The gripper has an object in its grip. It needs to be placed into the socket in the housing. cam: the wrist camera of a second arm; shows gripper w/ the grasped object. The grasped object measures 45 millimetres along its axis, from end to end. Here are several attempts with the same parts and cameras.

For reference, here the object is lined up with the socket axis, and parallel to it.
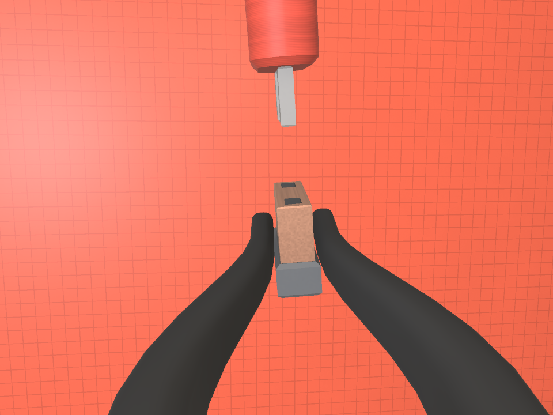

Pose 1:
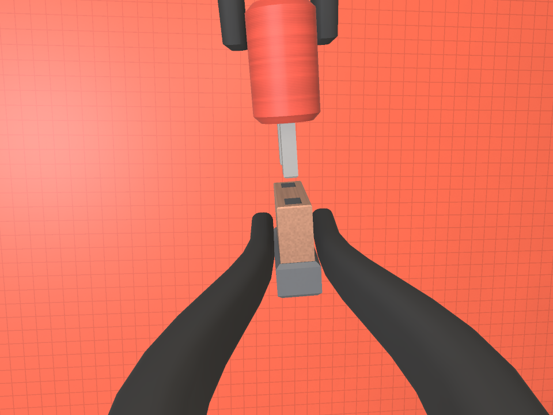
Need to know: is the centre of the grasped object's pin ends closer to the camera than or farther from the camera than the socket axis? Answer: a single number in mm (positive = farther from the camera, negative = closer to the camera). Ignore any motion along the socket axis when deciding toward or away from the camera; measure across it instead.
0.3
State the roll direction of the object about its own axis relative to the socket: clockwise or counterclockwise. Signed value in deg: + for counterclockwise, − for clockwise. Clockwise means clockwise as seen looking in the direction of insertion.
0
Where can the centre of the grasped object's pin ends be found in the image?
(288, 169)
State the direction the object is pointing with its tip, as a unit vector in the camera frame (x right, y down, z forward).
[0.07, 0.96, 0.26]

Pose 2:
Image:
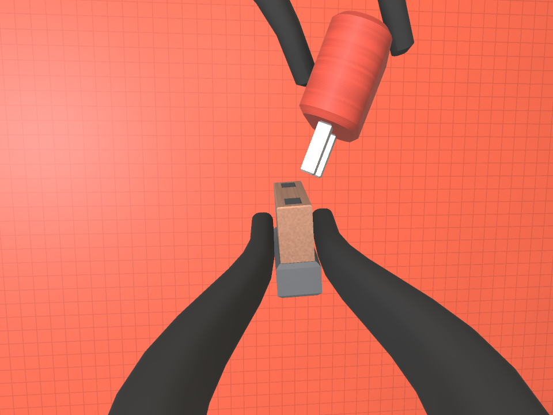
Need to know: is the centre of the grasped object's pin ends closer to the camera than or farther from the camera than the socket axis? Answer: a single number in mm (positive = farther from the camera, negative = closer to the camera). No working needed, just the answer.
5.9
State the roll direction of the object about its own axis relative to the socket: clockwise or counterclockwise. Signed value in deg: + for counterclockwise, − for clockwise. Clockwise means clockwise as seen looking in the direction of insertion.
-15
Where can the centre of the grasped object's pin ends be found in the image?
(311, 174)
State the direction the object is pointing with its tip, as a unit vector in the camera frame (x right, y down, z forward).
[-0.35, 0.93, 0.09]

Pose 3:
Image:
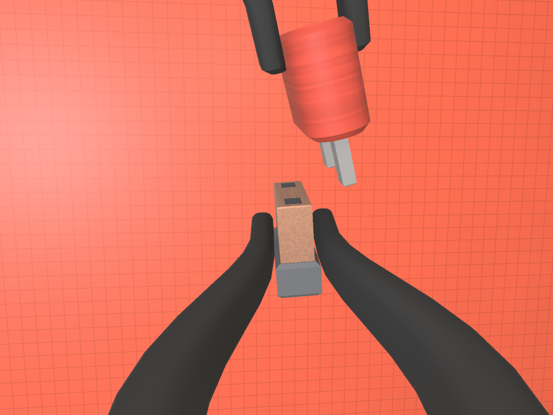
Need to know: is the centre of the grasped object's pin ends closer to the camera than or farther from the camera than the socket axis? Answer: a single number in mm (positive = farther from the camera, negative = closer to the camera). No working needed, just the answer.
6.9
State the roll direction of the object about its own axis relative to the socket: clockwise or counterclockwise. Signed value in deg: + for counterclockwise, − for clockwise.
3
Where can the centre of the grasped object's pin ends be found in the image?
(339, 173)
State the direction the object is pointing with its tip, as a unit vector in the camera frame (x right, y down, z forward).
[0.25, 0.91, 0.34]
